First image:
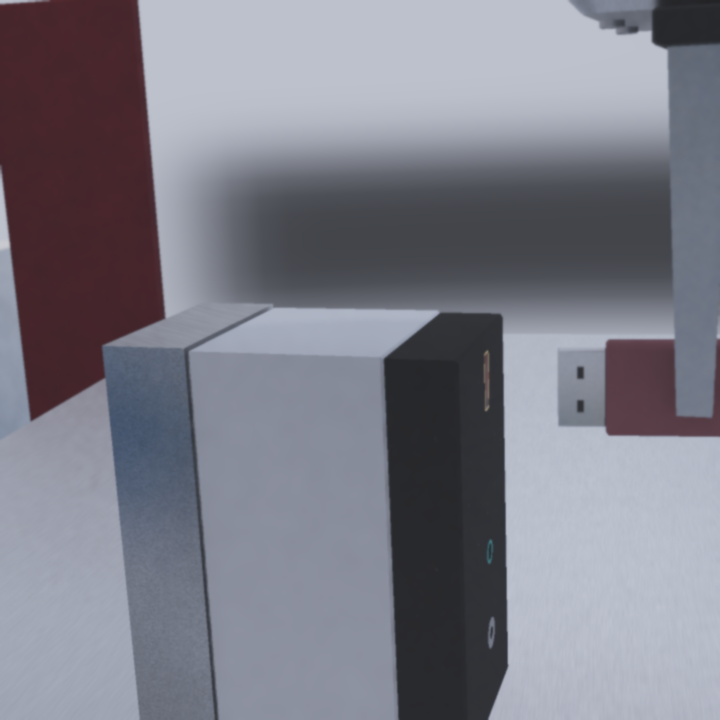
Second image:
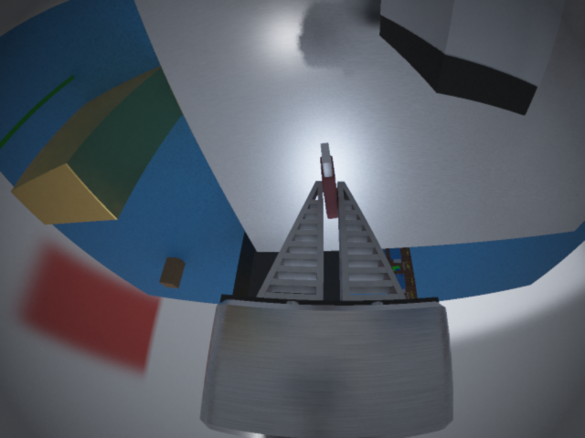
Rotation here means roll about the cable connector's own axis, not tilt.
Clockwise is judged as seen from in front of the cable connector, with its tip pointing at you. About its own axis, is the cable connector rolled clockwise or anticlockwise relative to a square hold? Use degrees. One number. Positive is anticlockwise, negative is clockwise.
2.6

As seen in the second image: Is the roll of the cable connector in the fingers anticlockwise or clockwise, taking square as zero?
anticlockwise

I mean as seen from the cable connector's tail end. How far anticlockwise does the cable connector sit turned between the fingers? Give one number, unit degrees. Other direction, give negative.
-2.6
